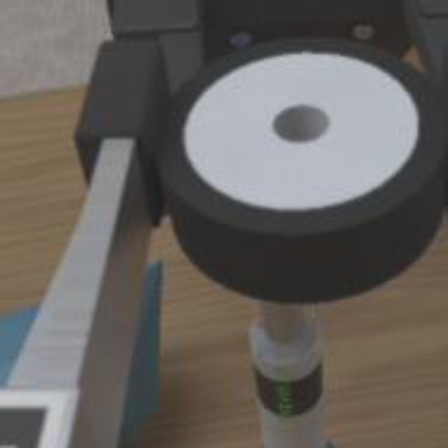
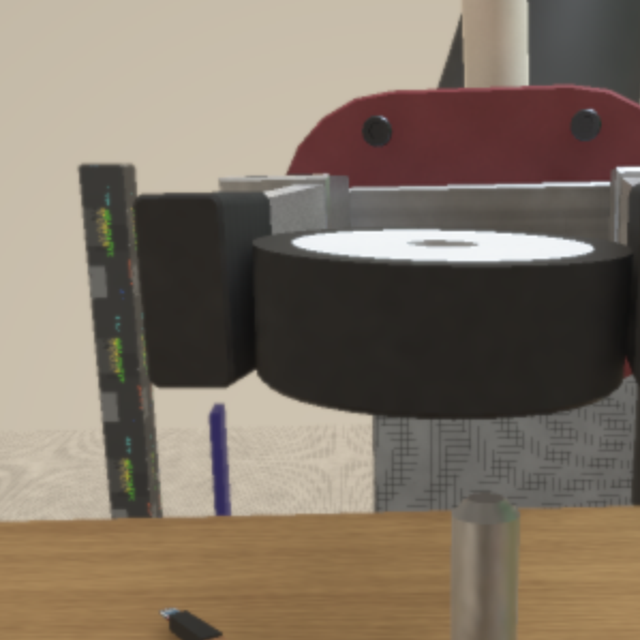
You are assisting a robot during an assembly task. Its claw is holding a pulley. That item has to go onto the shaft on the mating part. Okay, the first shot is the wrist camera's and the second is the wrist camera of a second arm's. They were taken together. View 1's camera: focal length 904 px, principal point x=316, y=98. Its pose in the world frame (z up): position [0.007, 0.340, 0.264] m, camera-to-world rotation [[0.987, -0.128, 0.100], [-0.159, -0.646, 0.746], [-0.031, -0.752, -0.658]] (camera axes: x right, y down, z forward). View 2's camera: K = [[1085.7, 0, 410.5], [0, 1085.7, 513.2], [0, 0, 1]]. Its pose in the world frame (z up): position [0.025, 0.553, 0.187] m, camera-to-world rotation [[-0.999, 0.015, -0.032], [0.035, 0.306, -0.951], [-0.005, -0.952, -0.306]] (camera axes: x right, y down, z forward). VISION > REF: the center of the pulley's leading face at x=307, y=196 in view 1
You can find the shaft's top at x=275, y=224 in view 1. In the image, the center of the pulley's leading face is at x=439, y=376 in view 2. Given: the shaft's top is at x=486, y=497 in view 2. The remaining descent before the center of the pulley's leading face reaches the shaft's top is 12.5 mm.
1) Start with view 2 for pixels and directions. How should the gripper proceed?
Move the pulley 5.4 mm right and 6.0 mm toward the camera. Then push it straight on.

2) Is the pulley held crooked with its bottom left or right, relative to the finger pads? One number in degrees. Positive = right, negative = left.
-3
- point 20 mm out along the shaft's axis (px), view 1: x=266, y=135
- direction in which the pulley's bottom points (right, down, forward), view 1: [0.06, 0.77, 0.64]
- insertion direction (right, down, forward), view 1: [0.03, 0.75, 0.66]
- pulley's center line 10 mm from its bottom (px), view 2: x=441, y=286
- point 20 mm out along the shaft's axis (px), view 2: x=489, y=316
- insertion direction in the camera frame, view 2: [0.00, 0.95, 0.31]
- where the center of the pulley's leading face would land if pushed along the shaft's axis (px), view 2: x=438, y=482
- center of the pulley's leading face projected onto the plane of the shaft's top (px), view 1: x=310, y=250
